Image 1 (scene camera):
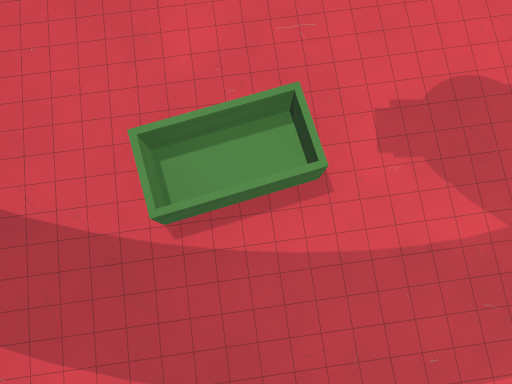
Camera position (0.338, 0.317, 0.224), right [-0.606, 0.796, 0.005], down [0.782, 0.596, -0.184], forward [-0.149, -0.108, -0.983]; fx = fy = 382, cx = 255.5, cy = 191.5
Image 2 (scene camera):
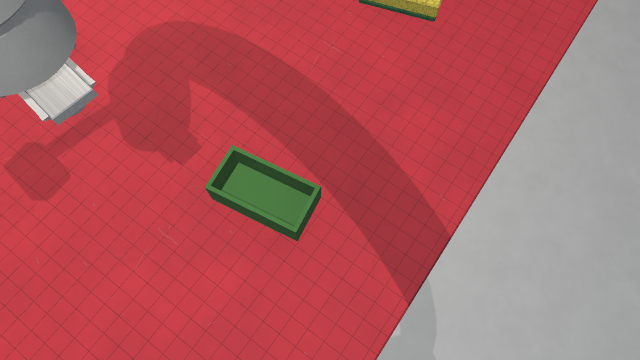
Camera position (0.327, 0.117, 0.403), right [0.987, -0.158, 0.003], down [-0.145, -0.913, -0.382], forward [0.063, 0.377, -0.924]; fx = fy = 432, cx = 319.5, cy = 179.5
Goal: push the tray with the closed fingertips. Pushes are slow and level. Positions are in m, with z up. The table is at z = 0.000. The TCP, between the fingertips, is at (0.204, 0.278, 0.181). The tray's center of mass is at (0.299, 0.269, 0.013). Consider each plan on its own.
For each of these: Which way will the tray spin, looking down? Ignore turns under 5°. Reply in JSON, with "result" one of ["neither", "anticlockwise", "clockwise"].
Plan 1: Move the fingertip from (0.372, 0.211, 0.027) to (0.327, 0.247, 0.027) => {"result": "neither"}
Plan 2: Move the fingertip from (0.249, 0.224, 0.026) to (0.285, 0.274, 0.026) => {"result": "clockwise"}
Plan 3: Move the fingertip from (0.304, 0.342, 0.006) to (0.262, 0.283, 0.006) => {"result": "anticlockwise"}
